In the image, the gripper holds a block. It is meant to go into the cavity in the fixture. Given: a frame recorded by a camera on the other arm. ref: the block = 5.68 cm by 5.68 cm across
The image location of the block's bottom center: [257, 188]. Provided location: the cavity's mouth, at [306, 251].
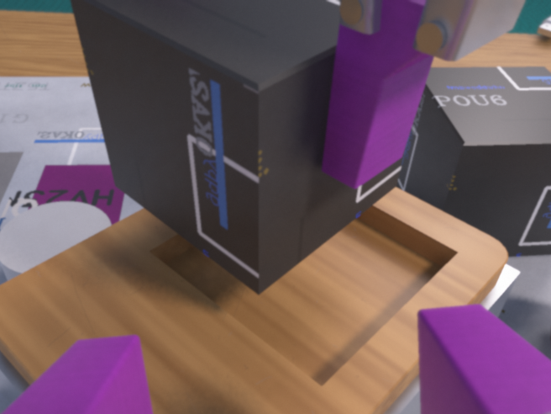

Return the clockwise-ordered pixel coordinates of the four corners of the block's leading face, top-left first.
[119, 188], [257, 114], [392, 188], [258, 293]
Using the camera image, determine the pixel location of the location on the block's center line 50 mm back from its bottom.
[257, 11]
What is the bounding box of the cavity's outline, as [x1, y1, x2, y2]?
[148, 163, 458, 386]
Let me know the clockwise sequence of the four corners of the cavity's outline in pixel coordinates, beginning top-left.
[148, 251], [296, 163], [458, 252], [321, 386]
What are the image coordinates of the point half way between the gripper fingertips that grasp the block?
[256, 108]
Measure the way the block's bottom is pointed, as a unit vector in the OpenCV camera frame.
[-0.03, 0.69, 0.72]
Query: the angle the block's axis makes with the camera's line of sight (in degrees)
51°
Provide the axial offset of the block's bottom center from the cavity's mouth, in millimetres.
13.6 mm
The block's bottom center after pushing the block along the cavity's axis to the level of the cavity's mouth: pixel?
[256, 224]
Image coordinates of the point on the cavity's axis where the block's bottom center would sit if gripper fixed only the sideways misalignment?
[310, 215]
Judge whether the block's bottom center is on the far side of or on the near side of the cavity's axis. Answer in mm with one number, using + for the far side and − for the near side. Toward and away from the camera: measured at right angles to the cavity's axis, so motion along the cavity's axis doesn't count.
10.7
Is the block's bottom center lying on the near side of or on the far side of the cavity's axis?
far side
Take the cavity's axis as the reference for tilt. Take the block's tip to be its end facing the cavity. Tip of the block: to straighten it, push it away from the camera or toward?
Toward
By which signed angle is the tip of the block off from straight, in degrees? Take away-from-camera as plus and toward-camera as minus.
+3°
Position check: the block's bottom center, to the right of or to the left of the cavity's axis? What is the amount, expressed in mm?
left, 15.2 mm
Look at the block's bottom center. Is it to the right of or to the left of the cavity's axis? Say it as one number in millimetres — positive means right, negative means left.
-15.2
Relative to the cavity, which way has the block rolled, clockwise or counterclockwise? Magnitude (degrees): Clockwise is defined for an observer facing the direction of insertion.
0°
